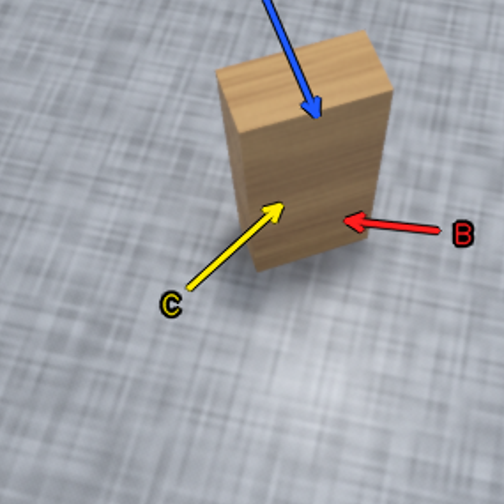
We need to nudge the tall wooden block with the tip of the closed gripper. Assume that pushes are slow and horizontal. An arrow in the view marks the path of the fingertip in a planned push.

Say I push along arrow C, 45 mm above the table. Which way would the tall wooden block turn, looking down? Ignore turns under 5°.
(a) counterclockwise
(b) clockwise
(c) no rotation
c
